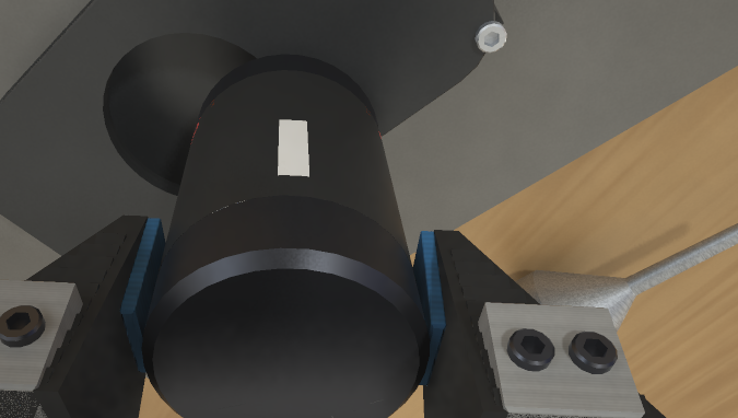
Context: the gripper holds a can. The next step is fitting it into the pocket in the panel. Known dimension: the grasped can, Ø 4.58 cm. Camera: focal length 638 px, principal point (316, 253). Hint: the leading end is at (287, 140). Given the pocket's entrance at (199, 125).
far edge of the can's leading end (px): (270, 206)
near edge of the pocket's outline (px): (213, 36)
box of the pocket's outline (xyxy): [103, 33, 293, 201]
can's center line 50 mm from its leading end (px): (287, 264)
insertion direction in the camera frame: [0.03, -0.66, 0.75]
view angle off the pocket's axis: 32°
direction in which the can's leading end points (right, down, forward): [-0.03, -0.61, 0.79]
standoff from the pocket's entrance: 2.0 mm
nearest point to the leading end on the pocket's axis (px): (197, 129)
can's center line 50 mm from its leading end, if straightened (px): (272, 276)
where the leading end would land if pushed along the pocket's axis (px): (288, 135)
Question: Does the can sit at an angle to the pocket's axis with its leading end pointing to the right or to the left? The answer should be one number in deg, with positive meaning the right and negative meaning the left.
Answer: -3
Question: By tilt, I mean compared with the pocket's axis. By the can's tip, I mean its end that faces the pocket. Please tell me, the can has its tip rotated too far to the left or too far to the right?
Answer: Too far to the left.
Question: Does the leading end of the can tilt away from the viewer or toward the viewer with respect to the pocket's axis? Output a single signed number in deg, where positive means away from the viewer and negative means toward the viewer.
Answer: +4
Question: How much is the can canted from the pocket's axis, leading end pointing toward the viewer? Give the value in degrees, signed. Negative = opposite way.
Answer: -4
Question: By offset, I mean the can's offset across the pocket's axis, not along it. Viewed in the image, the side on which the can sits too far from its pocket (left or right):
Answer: Right
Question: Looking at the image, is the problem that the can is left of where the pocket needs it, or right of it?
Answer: It's right of it.
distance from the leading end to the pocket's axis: 22.7 mm
